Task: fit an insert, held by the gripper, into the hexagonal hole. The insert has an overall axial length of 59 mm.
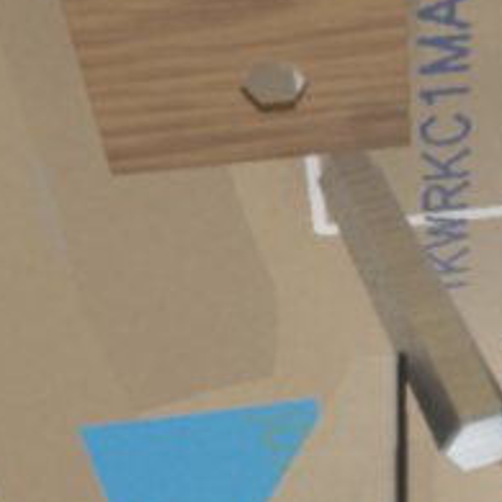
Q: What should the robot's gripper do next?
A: Tilt the insert's tail end 12 deg left and 3 deg to the far side, pivoting on its tip. Move the insert 11 mm left. Then guide it straight in.
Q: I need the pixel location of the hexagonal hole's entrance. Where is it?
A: (274, 87)
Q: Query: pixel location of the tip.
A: (347, 172)
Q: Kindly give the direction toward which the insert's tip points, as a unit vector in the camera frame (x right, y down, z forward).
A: [-0.35, -0.57, 0.74]
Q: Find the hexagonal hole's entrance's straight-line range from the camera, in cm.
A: 18.7 cm
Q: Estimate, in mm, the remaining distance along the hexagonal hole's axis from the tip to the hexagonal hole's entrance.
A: 27 mm
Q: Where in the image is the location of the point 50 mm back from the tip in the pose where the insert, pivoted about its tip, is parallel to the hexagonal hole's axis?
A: (377, 418)
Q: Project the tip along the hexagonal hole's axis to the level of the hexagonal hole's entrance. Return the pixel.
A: (336, 81)
